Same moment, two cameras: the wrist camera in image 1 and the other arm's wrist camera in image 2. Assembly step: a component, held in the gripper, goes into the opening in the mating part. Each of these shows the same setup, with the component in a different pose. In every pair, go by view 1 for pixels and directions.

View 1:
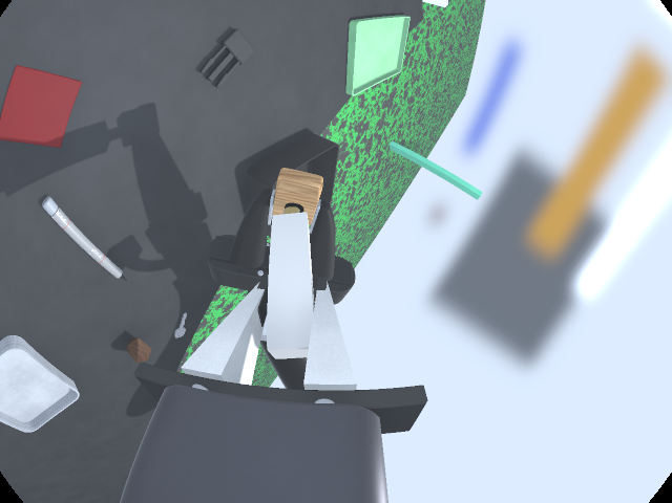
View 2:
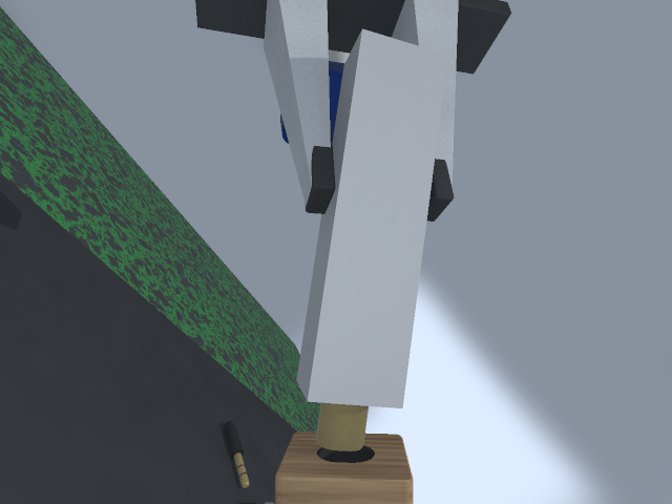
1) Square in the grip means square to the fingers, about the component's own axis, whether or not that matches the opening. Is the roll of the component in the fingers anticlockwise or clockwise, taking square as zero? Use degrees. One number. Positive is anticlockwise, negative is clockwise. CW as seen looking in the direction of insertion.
0
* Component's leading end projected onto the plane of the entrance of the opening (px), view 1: (292, 209)

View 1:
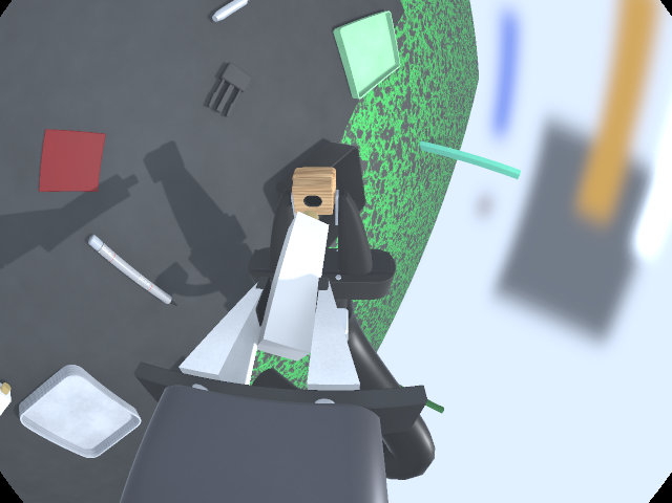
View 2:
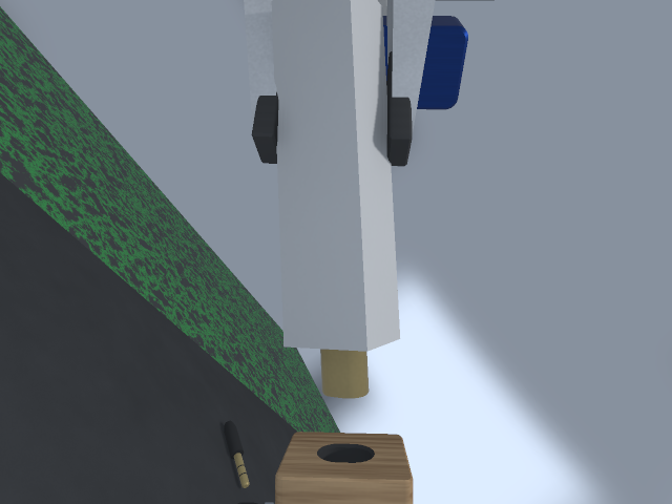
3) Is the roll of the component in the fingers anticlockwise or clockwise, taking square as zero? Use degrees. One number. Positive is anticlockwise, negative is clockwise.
-28
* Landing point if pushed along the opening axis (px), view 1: (312, 203)

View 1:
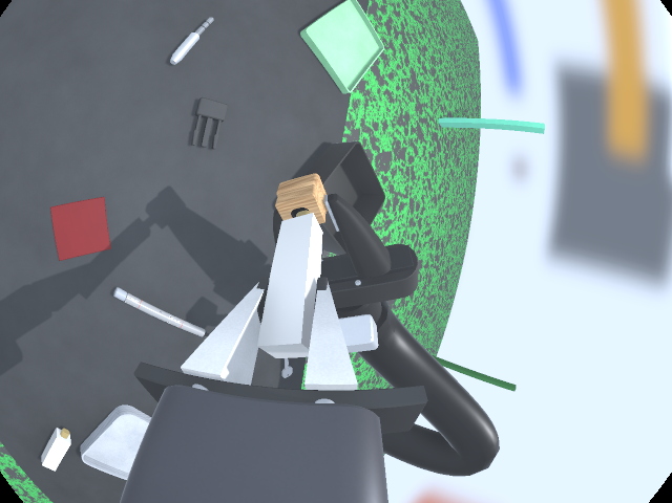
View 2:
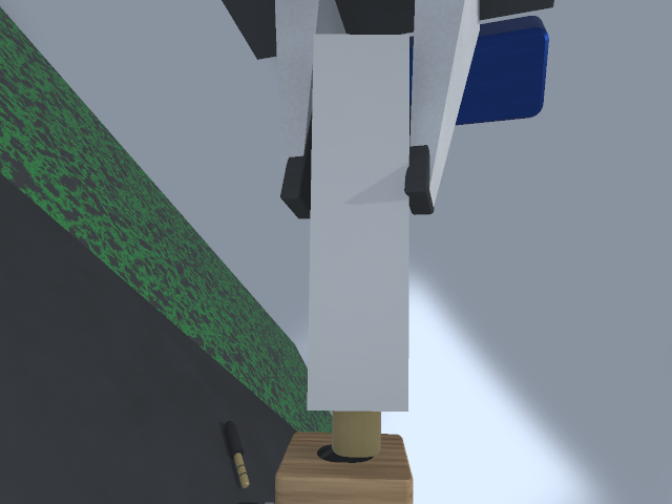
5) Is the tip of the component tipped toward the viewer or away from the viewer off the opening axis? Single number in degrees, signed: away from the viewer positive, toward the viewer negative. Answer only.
0
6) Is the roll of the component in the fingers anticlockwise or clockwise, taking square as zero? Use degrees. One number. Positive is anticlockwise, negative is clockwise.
18
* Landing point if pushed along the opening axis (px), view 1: (304, 214)

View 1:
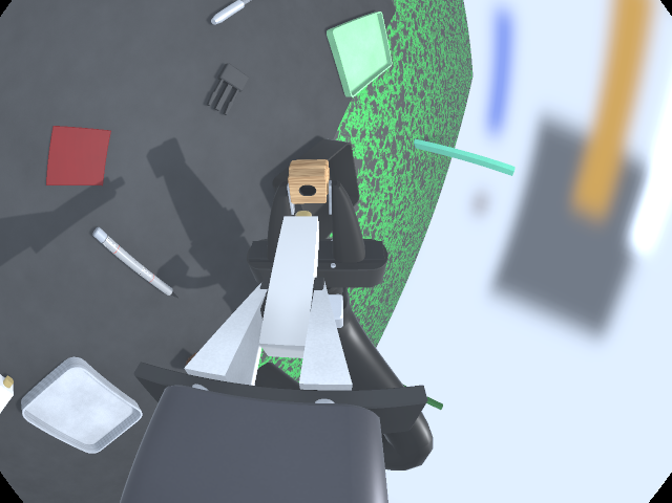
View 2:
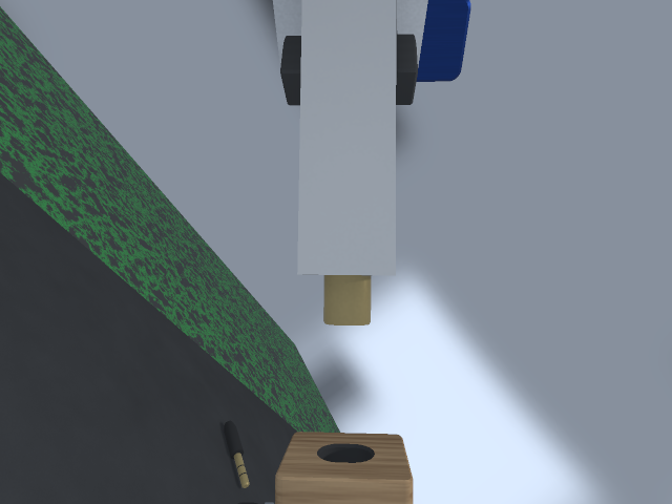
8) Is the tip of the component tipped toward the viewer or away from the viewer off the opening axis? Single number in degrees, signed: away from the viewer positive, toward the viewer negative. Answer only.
0
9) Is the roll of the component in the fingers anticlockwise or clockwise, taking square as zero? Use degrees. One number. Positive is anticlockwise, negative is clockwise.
0
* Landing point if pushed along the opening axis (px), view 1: (307, 190)
